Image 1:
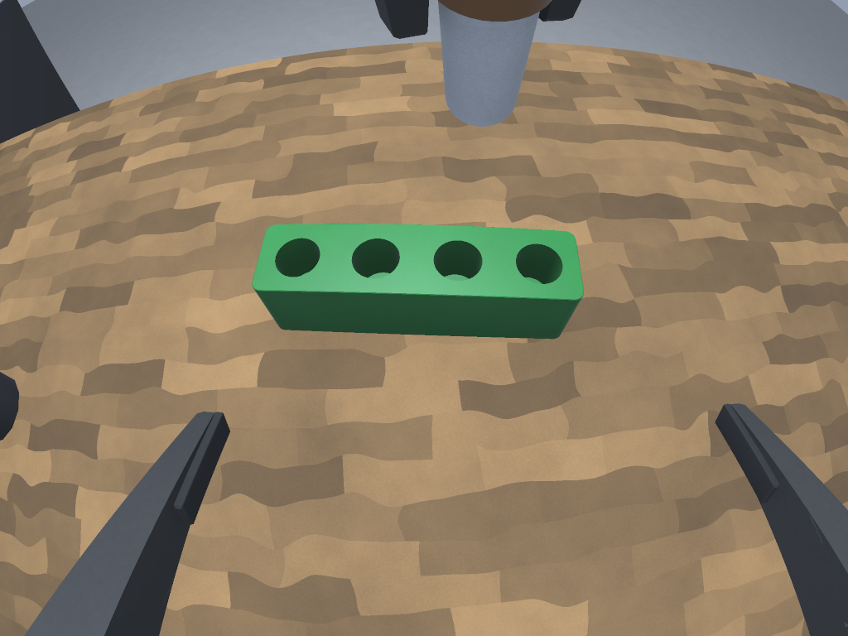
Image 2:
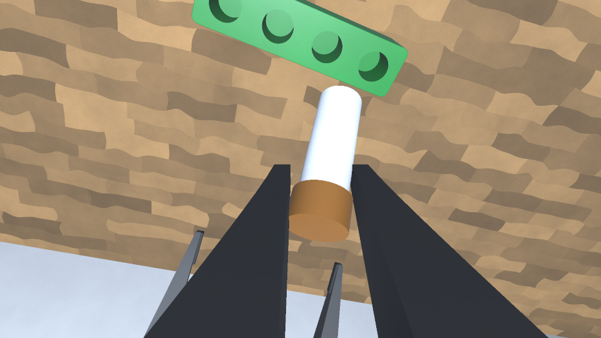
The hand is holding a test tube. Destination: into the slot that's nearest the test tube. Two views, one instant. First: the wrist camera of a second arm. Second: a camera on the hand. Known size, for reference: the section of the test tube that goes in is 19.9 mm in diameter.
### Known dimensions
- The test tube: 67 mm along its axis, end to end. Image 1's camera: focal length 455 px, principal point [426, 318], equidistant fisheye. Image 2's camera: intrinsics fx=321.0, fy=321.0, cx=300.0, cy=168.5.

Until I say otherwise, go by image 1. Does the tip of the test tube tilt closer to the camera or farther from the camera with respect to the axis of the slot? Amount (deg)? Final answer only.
farther, 28 deg

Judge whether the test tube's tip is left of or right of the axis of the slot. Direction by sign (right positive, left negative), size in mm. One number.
3.1

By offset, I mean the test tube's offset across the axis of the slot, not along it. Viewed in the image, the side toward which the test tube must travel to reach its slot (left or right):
Left

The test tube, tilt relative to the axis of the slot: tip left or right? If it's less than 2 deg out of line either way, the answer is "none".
none

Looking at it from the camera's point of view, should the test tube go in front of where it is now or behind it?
behind
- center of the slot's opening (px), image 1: [458, 260]
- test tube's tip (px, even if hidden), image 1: [480, 96]
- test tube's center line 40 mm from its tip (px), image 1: [488, 12]
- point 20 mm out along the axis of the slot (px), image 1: [460, 232]
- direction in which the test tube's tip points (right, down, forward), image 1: [0.07, -0.02, 1.00]
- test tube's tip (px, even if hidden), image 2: [340, 100]
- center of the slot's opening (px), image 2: [327, 47]
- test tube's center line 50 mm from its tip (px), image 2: [323, 190]
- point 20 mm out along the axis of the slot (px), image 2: [329, 53]
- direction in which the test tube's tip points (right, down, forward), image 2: [0.20, -0.82, 0.53]
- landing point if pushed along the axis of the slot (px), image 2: [327, 56]
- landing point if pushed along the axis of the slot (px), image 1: [464, 271]
